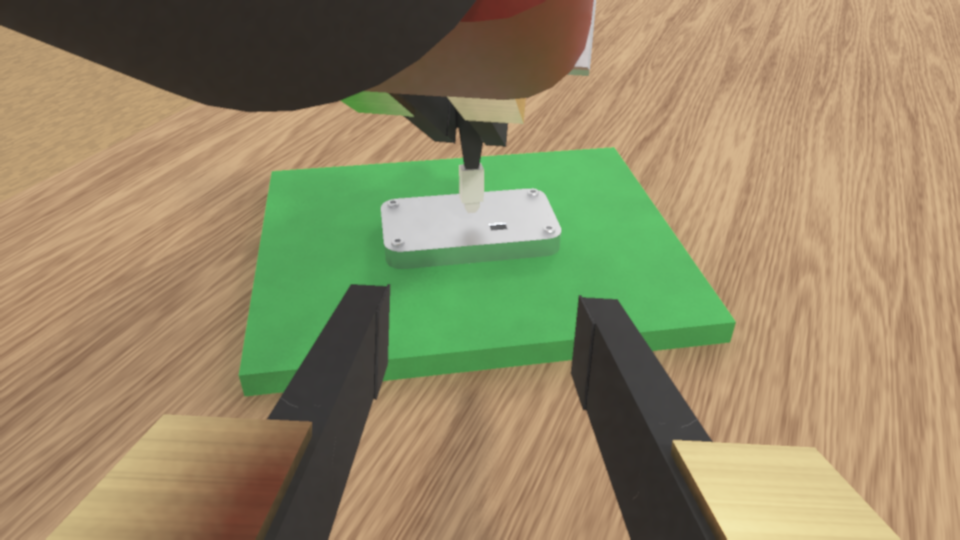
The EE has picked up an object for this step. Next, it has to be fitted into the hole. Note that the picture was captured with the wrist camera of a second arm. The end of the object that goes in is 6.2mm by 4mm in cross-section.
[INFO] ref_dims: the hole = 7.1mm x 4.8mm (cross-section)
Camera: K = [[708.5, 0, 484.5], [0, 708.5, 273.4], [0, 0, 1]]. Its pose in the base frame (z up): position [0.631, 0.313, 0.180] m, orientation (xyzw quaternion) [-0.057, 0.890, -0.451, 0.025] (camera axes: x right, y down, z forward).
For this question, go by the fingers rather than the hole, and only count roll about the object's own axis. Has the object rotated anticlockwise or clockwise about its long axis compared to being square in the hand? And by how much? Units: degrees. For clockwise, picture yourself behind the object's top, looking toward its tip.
Unclear from this view: probably between 5° anticlockwise and 34° anticlockwise. I'd look again from closer, or from another side.
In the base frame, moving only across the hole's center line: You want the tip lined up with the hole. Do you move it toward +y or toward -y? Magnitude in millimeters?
+y, 2 mm
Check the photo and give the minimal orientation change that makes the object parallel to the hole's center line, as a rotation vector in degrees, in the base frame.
[-3, 0, 0]
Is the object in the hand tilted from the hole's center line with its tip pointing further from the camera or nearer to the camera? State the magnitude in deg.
nearer, 3°
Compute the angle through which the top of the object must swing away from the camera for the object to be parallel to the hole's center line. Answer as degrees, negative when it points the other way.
-3
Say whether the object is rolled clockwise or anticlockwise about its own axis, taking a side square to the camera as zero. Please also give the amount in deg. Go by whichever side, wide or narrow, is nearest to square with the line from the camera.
Can't tell exactly from this view: probably between 4° anticlockwise and 34° anticlockwise. I'd look again from closer, or from another side.
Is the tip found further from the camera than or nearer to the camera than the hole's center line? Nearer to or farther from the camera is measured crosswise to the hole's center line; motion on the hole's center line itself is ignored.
further
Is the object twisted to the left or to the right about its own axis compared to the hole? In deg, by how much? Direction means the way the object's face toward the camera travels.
Unclear from this view: somewhere between 23° left and 7° right. I'd look again from closer, or from another side.
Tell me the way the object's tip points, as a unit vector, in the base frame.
[0.00, 0.05, -1.00]
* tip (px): (471, 211)
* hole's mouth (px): (498, 226)
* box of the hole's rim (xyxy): [489, 223, 507, 230]
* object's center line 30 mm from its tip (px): (471, 145)
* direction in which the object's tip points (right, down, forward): [-0.01, 0.83, 0.55]
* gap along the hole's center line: 5 mm
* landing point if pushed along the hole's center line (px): (471, 222)
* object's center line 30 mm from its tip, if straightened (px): (471, 146)
